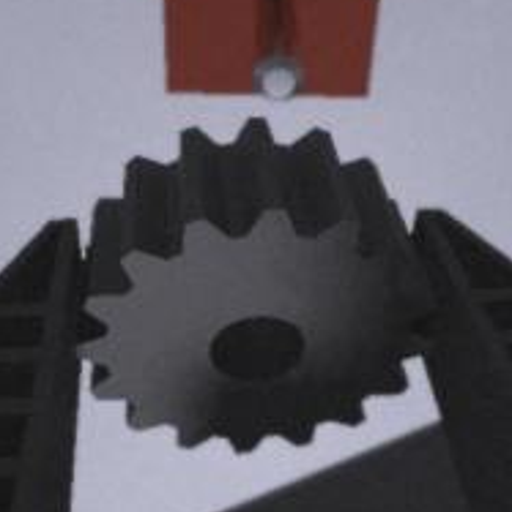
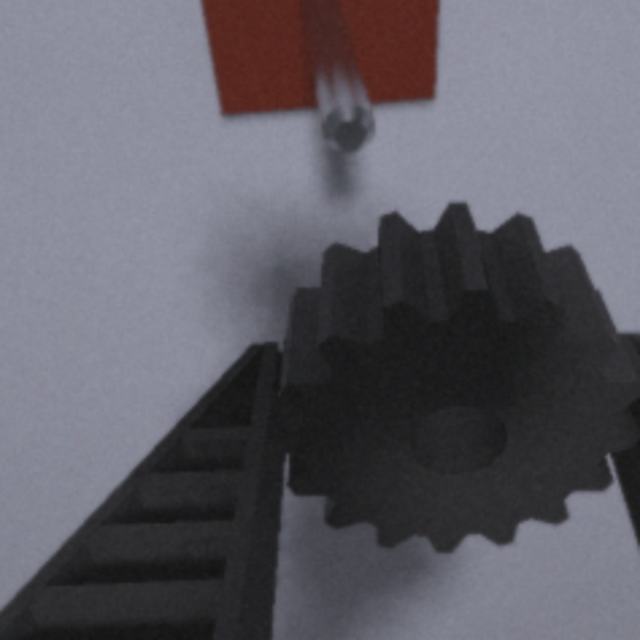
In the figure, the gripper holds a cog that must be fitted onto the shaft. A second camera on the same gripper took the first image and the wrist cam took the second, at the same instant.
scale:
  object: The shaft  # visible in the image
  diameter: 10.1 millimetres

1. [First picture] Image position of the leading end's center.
(243, 251)
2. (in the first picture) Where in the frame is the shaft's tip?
(278, 83)
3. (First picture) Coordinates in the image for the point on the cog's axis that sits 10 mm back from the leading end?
(250, 302)
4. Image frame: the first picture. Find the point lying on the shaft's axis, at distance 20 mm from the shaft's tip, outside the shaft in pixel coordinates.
(280, 127)
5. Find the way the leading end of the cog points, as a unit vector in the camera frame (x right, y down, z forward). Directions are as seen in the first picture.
[-0.06, -0.63, 0.77]
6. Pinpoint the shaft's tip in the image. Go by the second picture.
(350, 135)
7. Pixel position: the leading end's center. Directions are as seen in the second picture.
(444, 344)
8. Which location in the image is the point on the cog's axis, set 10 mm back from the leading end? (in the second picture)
(451, 395)
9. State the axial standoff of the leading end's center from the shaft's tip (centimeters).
5.72
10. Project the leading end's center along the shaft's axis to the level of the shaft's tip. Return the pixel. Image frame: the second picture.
(380, 127)
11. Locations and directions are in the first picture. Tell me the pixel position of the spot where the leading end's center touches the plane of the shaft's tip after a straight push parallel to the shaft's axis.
(250, 87)
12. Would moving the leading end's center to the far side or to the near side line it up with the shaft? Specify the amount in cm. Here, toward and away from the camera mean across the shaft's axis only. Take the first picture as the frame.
0.08 cm to the near side
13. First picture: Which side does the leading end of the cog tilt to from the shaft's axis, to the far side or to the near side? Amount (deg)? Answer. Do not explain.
7 deg to the near side
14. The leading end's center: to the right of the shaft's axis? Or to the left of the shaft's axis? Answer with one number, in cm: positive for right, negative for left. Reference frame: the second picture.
0.57
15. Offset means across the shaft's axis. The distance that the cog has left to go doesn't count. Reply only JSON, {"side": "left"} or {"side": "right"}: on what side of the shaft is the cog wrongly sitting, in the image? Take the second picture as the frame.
{"side": "right"}
